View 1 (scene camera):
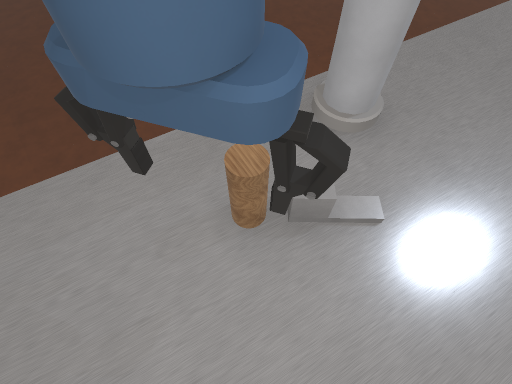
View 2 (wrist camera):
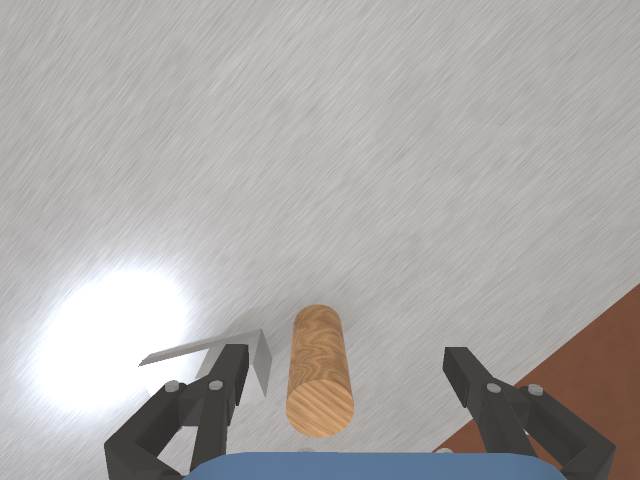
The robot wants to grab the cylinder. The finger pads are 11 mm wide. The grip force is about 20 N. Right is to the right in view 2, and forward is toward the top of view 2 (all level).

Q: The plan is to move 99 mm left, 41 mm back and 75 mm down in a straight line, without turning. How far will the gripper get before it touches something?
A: About 69 mm
